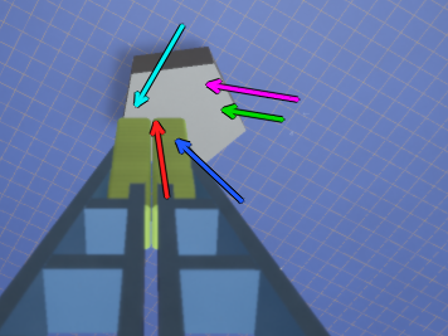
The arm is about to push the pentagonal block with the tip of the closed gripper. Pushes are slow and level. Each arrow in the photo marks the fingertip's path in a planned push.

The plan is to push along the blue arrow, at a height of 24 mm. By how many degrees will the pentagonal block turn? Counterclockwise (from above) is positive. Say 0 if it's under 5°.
-20
